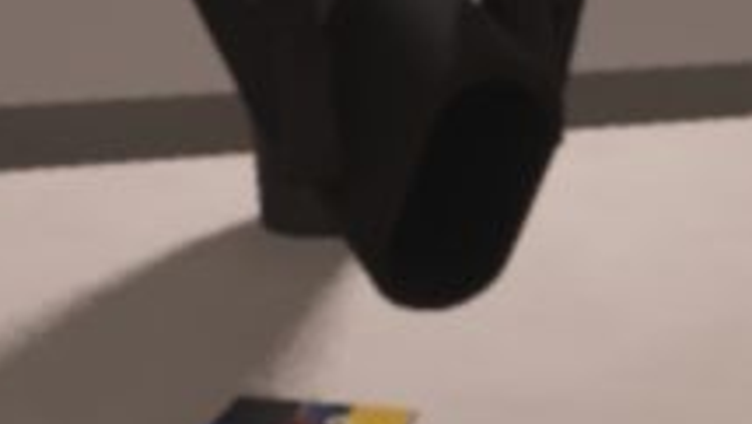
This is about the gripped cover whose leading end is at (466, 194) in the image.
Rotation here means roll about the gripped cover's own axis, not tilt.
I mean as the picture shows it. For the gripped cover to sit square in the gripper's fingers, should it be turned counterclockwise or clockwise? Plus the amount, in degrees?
counterclockwise, 16 deg
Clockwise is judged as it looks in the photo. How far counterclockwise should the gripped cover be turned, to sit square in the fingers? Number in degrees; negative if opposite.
16
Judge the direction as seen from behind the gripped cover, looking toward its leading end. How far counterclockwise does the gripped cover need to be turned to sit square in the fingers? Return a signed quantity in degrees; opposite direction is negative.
-16
